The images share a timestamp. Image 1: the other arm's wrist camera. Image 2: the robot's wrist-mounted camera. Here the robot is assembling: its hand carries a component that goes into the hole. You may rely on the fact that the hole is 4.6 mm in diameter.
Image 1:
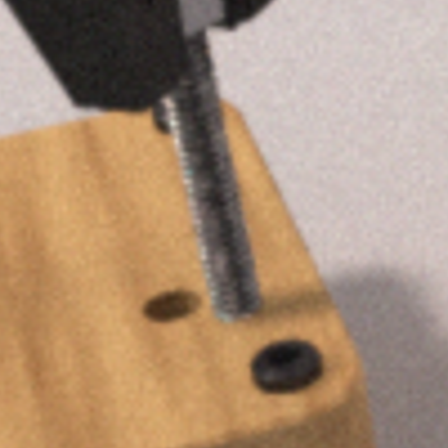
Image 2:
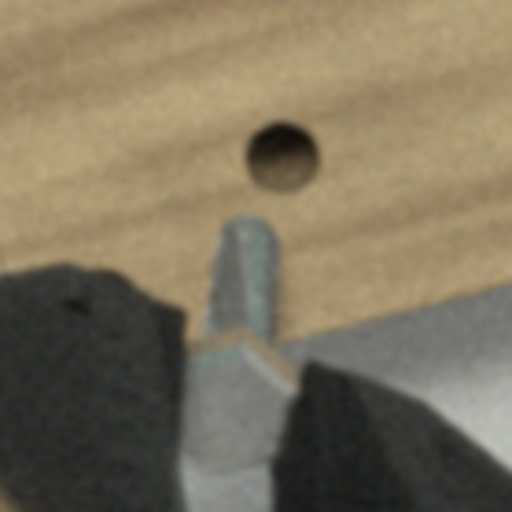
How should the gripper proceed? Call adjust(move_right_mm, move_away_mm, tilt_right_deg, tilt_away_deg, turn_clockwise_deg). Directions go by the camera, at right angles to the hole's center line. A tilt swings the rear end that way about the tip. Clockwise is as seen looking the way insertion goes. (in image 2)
adjust(2.0, -5.3, 2, 1, 0)
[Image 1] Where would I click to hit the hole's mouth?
[172, 305]
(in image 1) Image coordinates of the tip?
[238, 308]
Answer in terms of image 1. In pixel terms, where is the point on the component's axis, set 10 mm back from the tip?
[214, 198]
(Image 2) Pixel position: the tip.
[249, 244]
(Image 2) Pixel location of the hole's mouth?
[282, 158]
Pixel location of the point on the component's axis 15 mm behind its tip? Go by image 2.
[239, 325]
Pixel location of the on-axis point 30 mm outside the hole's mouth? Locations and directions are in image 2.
[286, 332]
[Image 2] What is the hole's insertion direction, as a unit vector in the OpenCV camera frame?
[0.02, -0.32, 0.95]
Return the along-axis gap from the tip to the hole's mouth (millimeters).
0.4
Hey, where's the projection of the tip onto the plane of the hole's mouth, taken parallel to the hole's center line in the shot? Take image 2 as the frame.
[249, 242]
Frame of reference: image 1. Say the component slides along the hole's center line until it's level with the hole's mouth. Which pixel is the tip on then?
[238, 312]
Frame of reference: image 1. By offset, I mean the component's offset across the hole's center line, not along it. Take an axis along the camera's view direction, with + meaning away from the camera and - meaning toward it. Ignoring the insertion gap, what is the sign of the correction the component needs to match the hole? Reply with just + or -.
+
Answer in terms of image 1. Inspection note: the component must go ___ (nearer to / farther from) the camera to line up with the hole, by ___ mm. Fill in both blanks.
Farther from, 3.0 mm
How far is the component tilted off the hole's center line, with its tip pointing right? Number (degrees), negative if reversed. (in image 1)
1
